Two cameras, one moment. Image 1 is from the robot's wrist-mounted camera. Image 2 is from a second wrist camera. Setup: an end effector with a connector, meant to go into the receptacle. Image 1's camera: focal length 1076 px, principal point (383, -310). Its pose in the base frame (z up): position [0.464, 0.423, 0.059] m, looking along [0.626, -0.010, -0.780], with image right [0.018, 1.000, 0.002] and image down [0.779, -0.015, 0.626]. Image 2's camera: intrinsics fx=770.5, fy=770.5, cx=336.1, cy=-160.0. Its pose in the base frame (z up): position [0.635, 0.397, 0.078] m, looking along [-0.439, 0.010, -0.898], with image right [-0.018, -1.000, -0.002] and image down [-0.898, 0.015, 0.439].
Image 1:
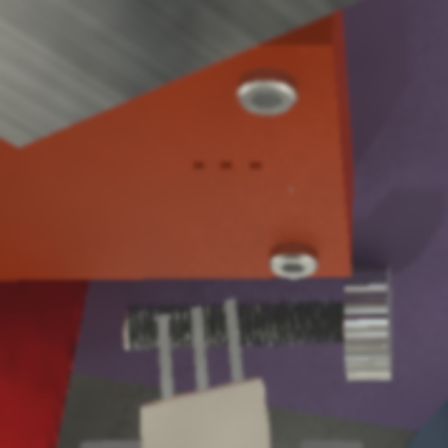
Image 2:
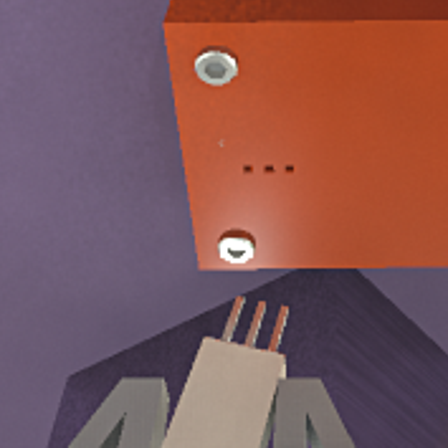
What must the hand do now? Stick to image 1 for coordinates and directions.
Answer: Swing the connector's tail end 13° left and 3° towards the camera, pivoting on its tip. Shift the connector 1 mm right and 5 mm away from the camera. Then guide it straight in.
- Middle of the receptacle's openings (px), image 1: (226, 166)
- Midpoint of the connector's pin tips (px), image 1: (196, 309)
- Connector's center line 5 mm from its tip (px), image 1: (202, 382)
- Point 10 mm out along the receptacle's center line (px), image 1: (212, 284)
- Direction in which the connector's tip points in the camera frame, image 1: [-0.21, -0.67, 0.71]
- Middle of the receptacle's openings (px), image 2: (268, 169)
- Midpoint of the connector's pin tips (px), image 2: (262, 303)
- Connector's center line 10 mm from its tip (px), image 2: (232, 396)
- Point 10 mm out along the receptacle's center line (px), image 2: (261, 243)
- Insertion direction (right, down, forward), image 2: [0.00, -0.44, 0.90]
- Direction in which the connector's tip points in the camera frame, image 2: [0.21, -0.36, 0.91]
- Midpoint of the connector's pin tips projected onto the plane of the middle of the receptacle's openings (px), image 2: (272, 196)
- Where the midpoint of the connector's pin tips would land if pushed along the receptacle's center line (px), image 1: (218, 137)
